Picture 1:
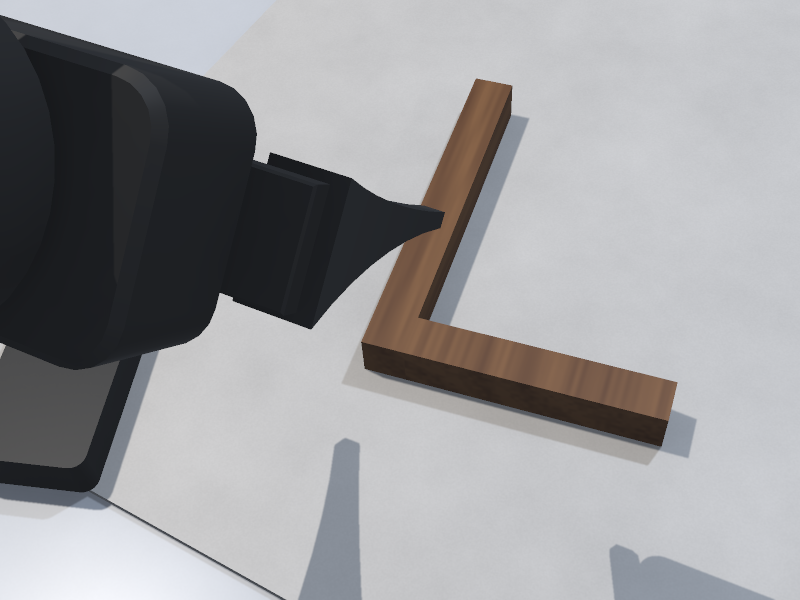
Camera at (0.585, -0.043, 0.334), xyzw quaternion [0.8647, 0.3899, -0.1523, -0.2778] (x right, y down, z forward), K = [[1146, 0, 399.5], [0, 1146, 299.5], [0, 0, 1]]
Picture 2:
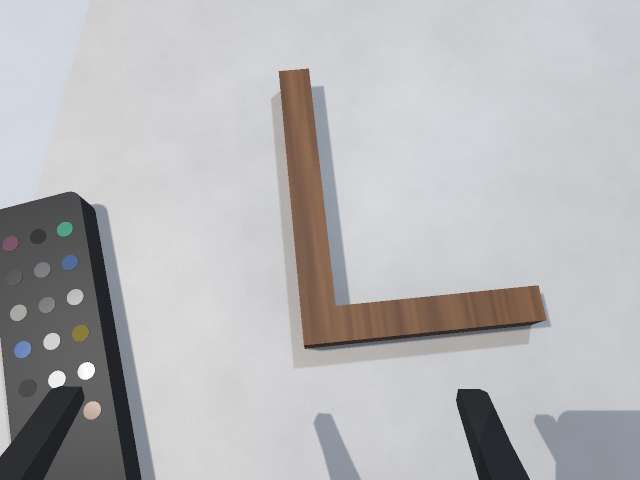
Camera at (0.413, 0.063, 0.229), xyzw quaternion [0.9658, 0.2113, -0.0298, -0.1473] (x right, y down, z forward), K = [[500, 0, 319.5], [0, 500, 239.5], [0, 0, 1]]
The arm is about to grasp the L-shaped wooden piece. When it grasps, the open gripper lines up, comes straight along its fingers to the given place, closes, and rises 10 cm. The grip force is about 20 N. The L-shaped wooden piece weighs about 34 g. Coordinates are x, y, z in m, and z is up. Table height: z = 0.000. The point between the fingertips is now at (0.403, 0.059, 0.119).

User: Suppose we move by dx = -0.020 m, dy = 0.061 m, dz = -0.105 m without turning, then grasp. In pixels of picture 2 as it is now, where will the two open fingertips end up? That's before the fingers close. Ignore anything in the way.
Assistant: (223, 245) and (399, 247)

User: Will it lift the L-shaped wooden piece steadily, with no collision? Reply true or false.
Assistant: true

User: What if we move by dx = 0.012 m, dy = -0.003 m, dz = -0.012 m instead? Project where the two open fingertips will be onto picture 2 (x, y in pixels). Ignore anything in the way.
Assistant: (144, 428) and (489, 431)

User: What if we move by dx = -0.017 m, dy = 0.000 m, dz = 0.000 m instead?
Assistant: (16, 357) and (382, 360)

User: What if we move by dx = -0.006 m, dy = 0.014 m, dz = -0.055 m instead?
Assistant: (168, 343) and (410, 345)

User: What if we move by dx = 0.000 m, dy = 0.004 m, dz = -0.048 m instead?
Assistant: (160, 382) and (418, 383)

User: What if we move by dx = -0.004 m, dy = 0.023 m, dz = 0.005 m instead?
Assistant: (116, 282) and (484, 285)

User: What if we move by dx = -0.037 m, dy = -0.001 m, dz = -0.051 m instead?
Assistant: (55, 344) and (304, 346)

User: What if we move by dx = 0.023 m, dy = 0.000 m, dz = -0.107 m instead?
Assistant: (246, 417) and (439, 419)
